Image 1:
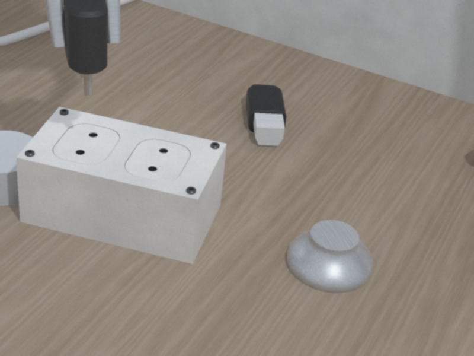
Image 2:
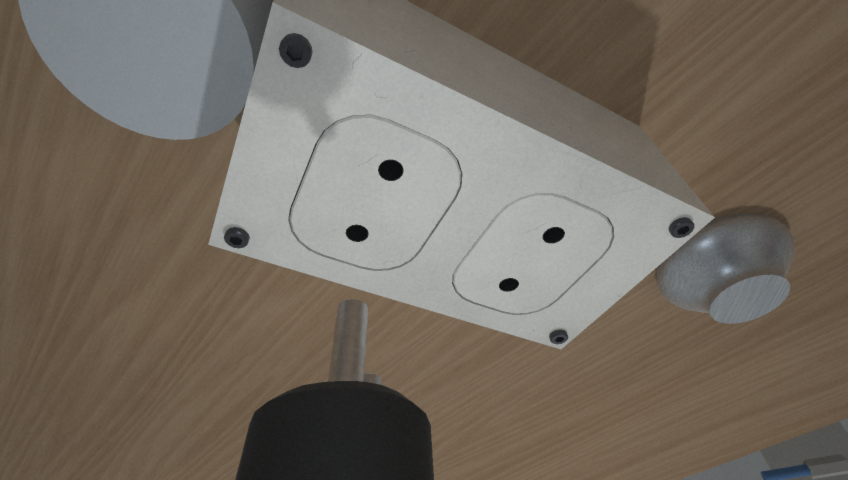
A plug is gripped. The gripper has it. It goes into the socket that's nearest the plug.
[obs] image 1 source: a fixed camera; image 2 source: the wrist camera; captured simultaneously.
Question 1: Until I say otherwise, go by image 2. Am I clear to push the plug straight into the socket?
No. Twist the plug 29° clockwise, as seen from its rear end. Then slide it straight in.
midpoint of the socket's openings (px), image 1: (86, 143)
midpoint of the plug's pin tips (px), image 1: (86, 85)
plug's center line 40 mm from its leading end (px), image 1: (85, 17)
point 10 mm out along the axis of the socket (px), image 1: (86, 128)
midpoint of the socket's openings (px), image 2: (373, 203)
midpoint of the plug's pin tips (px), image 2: (361, 345)
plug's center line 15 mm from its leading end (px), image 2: (354, 440)
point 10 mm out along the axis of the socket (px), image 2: (371, 233)
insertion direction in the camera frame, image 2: [-0.04, -0.66, 0.75]
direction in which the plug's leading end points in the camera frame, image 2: [-0.04, -0.66, 0.75]
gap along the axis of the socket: 37.4 mm
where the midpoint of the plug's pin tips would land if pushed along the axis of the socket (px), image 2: (372, 202)
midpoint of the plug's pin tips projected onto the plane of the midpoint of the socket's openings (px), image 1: (86, 143)
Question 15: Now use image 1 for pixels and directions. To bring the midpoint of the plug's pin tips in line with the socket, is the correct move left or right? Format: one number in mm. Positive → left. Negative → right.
-0.2
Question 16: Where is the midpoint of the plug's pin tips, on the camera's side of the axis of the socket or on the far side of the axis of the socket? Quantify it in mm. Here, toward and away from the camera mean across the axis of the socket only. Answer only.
far side, 0.3 mm
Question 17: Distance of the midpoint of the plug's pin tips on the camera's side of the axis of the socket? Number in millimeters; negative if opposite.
-0.3
